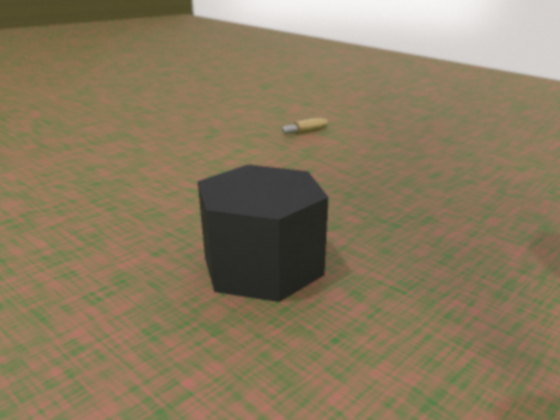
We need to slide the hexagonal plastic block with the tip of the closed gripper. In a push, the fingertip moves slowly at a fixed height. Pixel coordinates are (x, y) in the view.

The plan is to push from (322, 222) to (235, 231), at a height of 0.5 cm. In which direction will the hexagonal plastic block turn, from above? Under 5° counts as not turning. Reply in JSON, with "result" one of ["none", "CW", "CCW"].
{"result": "CCW"}
